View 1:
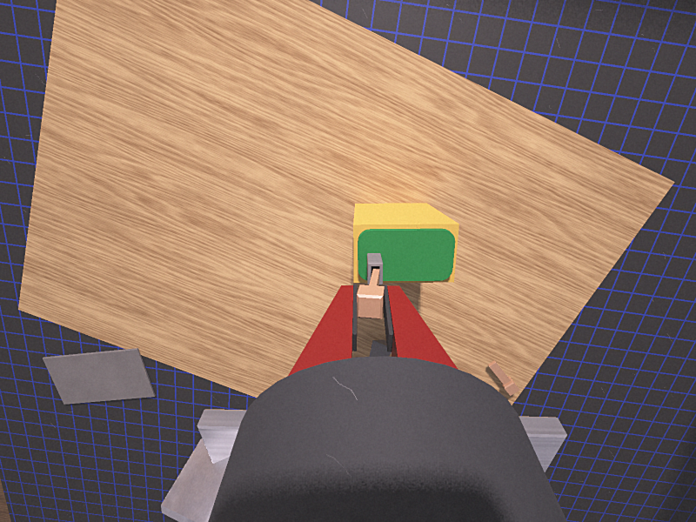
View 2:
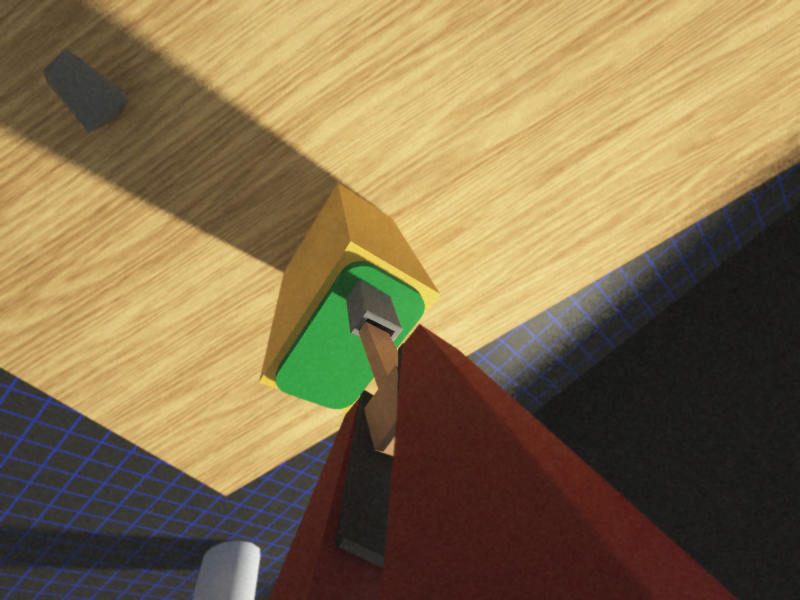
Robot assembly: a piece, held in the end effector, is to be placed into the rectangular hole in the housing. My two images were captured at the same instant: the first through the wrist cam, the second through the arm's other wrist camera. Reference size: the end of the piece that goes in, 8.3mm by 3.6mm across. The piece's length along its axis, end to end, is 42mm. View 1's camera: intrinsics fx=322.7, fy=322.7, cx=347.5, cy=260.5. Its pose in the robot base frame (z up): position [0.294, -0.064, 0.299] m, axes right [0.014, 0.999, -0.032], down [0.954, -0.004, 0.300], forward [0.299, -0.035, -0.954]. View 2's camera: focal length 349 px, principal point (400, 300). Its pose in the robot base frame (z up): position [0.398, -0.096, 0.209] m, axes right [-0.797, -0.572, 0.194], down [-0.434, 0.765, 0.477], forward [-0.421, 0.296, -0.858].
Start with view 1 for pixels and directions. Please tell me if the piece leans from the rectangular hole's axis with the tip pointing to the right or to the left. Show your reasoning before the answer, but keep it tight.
Tip at (376, 275)
30 mm back along its center line: (371, 297)
If it were straight, that would be at (379, 297)
The difference has a component of 7.7 px to the left
At about 2.08 px/mm, that's 7.7 / 2.08 = 3.7 mm
Its tail end leans asin(3.7 / 30) = 7° that way, so its tip points to the right
So: right

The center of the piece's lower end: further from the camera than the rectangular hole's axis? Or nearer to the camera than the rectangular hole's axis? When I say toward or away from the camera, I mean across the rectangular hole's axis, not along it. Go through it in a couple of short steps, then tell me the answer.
View 1: tip at (376, 275), rectangular hole at (375, 274)
View 2: tip at (373, 332), rectangular hole at (376, 331)
Let g be the gap along the axis, d the offset away from view 1's camera, and s the offset to the right in view 1
s ≈ 0.4 mm
In view 1 it looks 0.9 mm out along the axis: 0.34 g + 0.94 d = 0.9
In view 2 it looks 0.1 mm out along the axis: 0.57 g - 0.49 d + 0.66 s = 0.1
Solving: g = 0.4 mm, d = 0.8 mm
So: further
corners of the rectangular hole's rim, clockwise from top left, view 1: (371, 266), (379, 266), (379, 282), (371, 282)
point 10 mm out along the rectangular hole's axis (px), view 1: (376, 280)
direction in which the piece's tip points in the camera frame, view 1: [0.16, -0.30, 0.94]
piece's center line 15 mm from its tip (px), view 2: (385, 359)
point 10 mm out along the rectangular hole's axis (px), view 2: (382, 352)
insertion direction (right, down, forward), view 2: [-0.19, -0.48, 0.86]
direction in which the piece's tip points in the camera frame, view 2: [-0.26, -0.38, 0.89]
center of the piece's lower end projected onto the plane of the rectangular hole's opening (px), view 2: (373, 331)
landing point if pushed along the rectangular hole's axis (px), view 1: (376, 275)

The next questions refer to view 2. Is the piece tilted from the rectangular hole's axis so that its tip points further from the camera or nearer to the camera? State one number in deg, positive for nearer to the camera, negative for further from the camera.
-5
